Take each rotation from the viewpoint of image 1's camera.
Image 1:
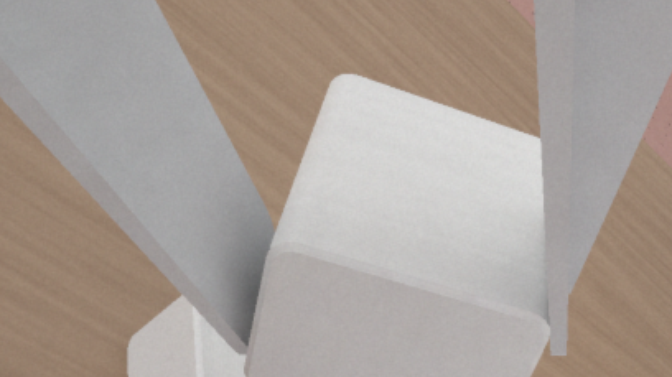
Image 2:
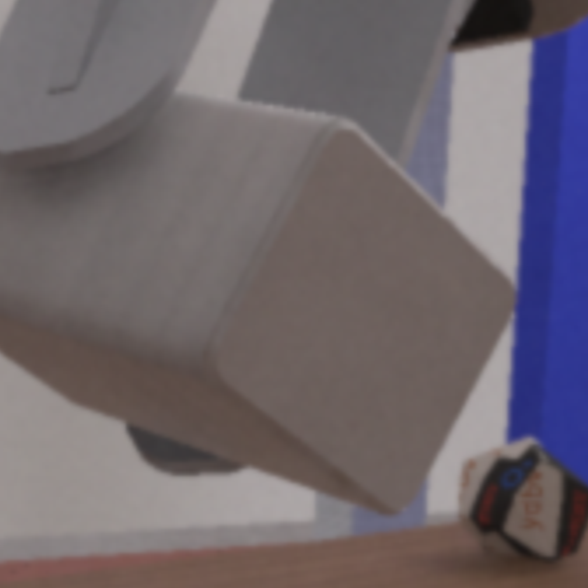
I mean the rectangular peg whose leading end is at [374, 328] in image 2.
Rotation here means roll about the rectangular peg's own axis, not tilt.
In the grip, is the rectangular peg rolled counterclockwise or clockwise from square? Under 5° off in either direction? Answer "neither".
Clockwise

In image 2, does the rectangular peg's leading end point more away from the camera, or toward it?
Toward

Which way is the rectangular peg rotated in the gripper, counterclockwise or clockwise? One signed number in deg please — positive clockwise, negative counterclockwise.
21
